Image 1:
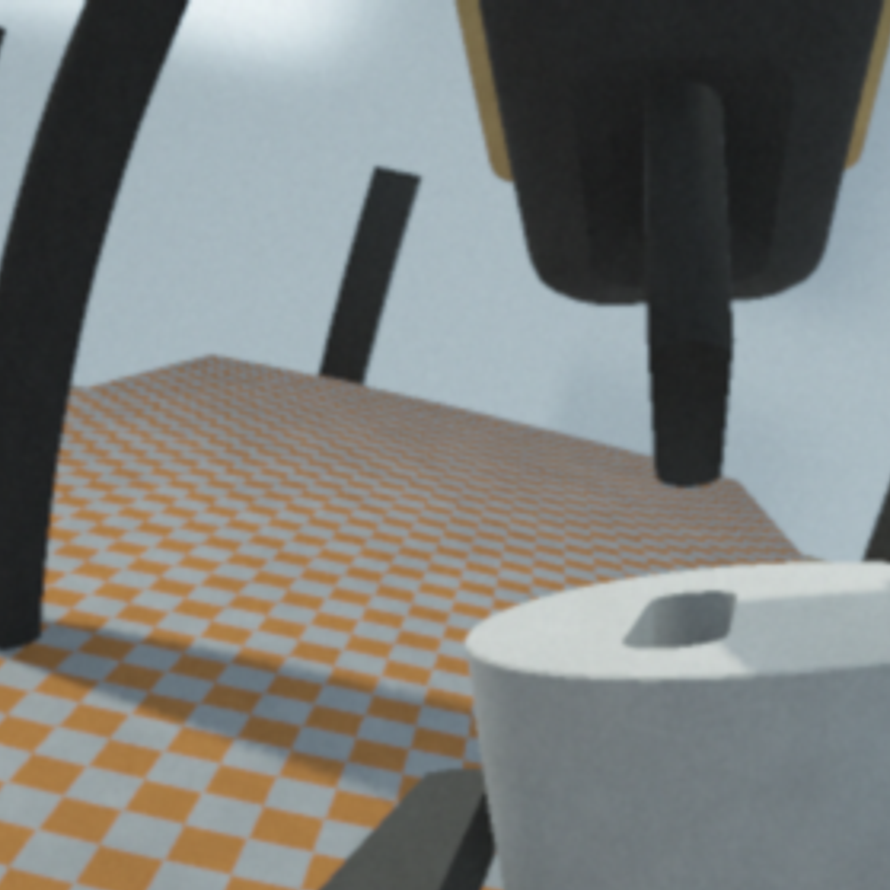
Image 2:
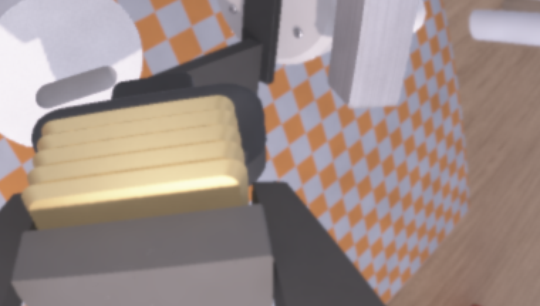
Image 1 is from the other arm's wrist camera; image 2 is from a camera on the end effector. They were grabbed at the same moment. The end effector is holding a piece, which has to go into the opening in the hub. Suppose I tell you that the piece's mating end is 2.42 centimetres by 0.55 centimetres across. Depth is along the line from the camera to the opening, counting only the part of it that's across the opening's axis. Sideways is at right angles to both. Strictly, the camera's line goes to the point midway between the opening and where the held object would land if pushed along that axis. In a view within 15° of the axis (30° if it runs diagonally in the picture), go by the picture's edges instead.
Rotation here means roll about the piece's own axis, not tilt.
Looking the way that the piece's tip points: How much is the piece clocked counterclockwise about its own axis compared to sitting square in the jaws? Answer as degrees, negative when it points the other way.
7
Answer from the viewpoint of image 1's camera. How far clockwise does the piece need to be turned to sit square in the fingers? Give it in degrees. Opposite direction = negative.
-7
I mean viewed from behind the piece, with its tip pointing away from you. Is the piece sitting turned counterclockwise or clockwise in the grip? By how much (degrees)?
Counterclockwise, 7°
